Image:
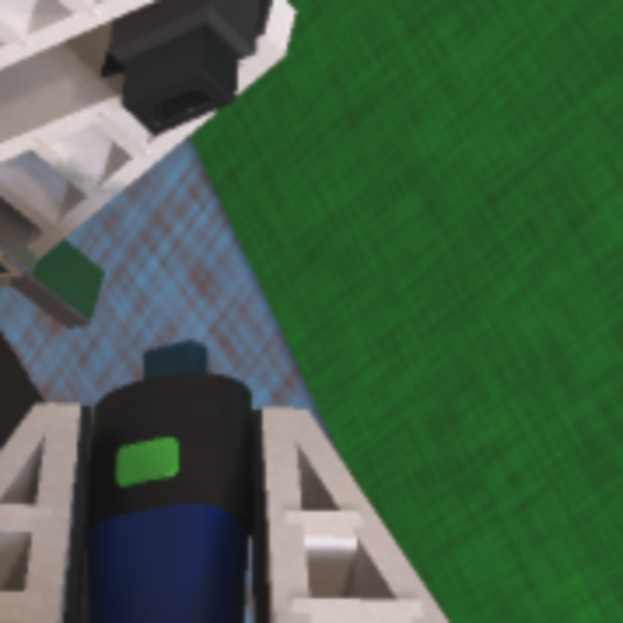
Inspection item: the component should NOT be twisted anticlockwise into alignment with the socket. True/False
False

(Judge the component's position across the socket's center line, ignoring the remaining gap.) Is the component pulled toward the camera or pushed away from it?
pulled

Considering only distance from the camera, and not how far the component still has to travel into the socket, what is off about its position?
It is too close to the camera

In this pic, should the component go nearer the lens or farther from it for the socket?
Farther

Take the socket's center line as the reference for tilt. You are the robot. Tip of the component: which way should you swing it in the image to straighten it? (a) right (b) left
a

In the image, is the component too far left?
No

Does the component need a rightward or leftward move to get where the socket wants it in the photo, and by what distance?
Leftward, 1.3 mm
